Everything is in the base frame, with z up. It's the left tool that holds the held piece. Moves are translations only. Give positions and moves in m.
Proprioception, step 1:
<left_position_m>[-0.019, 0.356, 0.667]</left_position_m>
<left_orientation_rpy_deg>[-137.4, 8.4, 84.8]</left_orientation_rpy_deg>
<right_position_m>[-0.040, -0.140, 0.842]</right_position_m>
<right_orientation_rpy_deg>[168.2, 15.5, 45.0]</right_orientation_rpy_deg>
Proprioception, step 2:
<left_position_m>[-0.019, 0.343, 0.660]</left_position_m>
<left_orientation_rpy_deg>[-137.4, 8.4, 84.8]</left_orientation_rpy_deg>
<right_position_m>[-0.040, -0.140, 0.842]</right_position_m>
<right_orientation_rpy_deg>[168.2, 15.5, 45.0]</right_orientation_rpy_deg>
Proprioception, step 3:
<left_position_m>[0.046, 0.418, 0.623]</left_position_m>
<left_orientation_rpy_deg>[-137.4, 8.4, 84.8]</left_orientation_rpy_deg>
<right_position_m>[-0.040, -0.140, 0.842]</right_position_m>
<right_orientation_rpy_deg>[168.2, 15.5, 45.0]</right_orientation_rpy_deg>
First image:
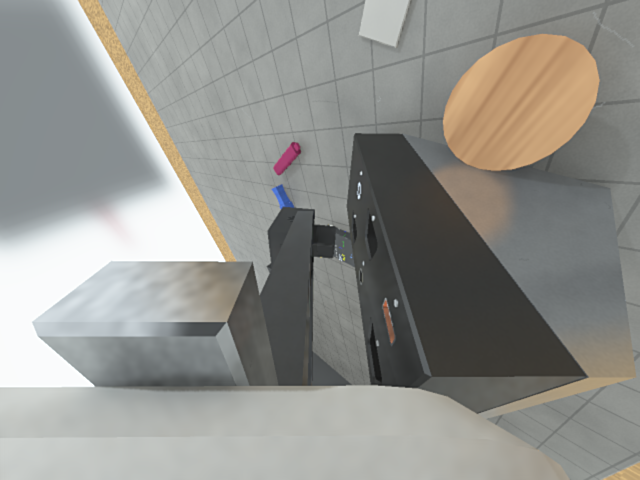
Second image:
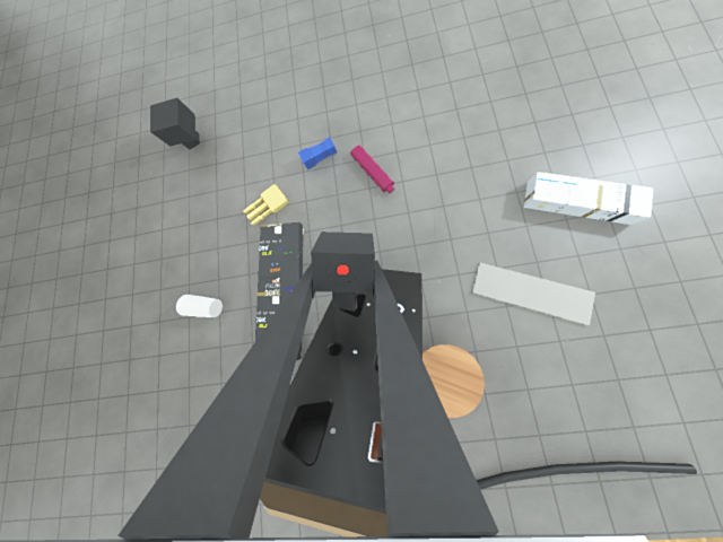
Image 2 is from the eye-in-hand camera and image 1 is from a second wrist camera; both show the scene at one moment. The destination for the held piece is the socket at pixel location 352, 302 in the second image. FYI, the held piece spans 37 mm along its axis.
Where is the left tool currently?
[0.046, 0.418, 0.623]

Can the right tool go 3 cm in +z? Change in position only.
[0.000, 0.000, 0.030]

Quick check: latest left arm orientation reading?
[-137.4, 8.4, 84.8]

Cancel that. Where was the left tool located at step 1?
[-0.019, 0.356, 0.667]
